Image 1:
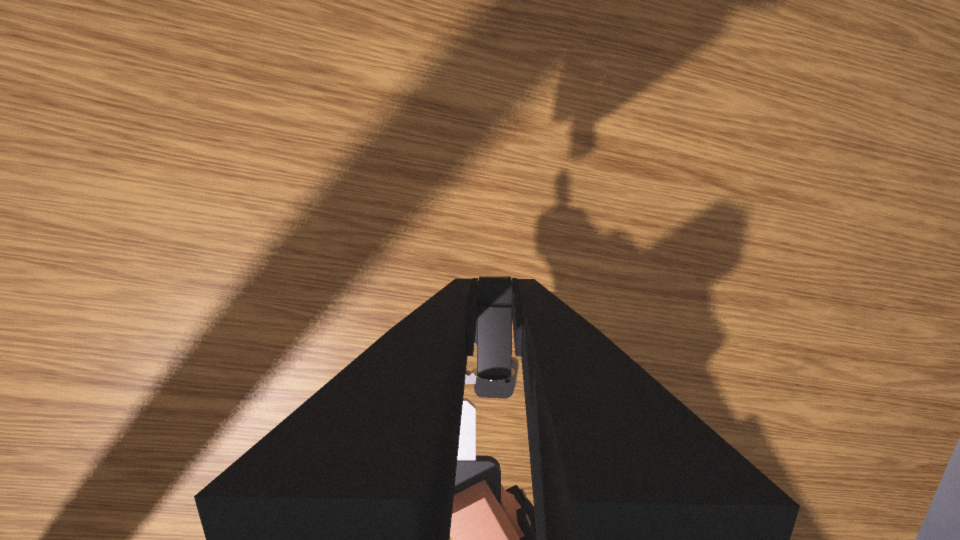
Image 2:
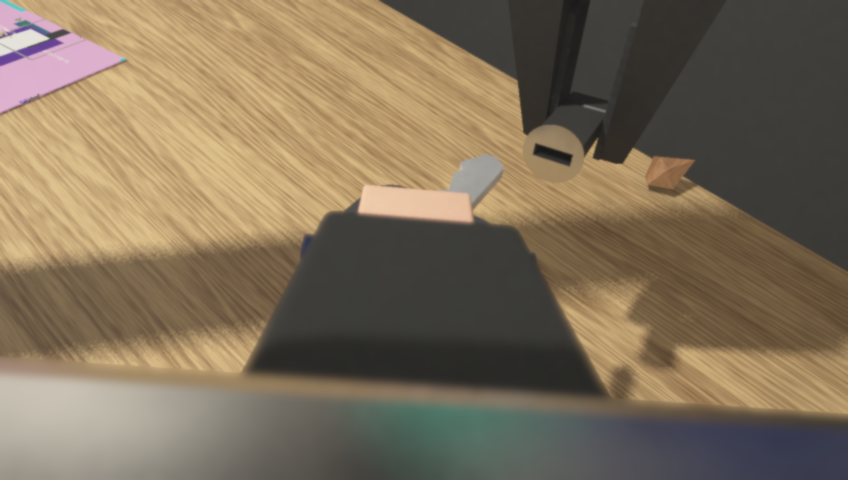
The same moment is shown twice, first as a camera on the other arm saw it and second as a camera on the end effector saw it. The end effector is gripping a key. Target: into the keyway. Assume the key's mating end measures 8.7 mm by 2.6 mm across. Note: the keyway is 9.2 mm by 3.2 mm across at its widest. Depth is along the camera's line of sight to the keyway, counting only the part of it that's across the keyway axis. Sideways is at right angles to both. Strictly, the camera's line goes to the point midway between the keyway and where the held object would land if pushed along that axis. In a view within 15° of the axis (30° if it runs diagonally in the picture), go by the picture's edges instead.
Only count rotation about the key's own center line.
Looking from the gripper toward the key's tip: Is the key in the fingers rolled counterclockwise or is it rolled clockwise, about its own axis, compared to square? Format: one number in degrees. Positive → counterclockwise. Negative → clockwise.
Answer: 0
